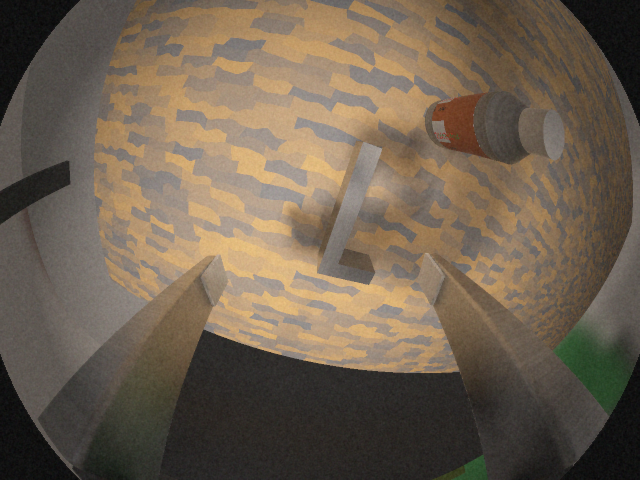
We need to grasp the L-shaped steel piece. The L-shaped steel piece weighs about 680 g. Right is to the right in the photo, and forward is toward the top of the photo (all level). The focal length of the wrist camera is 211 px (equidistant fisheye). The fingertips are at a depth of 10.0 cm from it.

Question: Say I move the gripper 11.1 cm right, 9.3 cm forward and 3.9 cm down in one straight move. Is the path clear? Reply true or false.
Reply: false

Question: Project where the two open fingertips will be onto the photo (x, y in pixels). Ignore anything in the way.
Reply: [427, 92] and [529, 129]

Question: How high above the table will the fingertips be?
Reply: 7.5 cm
